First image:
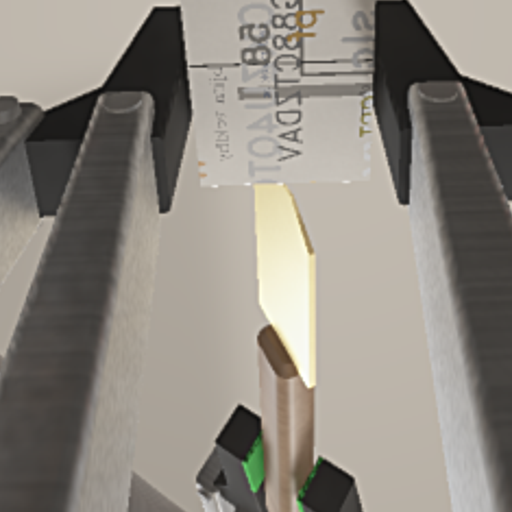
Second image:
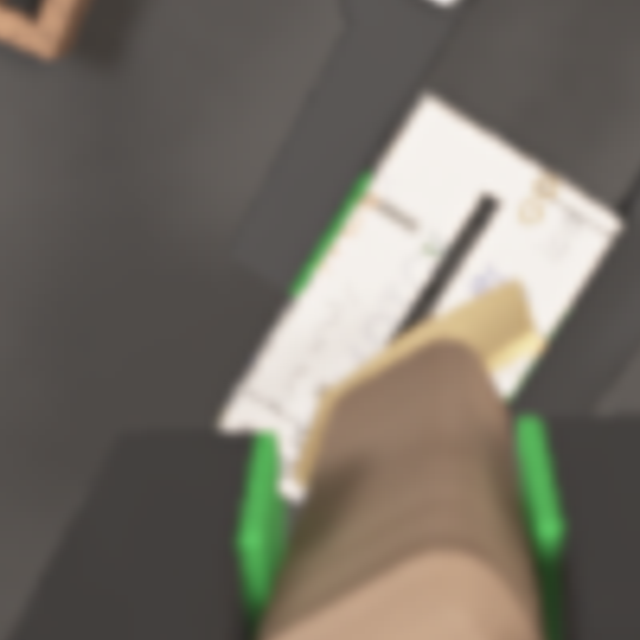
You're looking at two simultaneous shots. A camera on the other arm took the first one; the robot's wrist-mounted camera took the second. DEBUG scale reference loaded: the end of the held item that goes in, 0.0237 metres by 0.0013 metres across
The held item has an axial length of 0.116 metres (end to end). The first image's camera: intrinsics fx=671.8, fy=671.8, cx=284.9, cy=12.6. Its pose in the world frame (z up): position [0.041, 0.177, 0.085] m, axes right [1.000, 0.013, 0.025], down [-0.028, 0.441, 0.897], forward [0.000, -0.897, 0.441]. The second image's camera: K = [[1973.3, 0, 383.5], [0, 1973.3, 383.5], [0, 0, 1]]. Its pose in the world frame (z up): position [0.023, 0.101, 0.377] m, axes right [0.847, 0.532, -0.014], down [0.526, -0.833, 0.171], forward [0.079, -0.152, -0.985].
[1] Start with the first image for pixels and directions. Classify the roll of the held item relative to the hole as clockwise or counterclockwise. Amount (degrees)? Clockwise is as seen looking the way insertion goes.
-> 26° clockwise
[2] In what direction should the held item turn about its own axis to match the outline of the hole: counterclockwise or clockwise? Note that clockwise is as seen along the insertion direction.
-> counterclockwise
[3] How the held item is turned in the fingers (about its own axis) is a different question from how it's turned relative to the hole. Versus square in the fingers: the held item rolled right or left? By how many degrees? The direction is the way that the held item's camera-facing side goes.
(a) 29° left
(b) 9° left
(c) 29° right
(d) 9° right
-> a
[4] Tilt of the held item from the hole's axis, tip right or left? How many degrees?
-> 1° right
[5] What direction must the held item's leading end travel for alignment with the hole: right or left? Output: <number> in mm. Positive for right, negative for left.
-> 0.2
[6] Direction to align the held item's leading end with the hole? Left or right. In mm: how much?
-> 0.2 mm right
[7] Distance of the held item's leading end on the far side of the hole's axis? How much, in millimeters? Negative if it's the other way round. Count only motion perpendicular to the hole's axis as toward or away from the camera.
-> 2.5
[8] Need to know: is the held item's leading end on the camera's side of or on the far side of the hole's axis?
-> far side
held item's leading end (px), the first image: (281, 181)
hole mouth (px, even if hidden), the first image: (279, 118)
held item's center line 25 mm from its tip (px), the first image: (283, 275)
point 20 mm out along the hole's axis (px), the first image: (283, 205)
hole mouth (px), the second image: (434, 289)
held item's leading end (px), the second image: (422, 328)
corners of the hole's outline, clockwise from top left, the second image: (483, 188), (506, 202), (386, 389), (364, 375)
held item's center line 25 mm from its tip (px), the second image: (419, 368)
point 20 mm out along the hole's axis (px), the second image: (437, 314)
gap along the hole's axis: 16.5 mm
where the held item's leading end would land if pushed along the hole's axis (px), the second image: (421, 306)
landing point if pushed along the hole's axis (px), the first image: (278, 110)
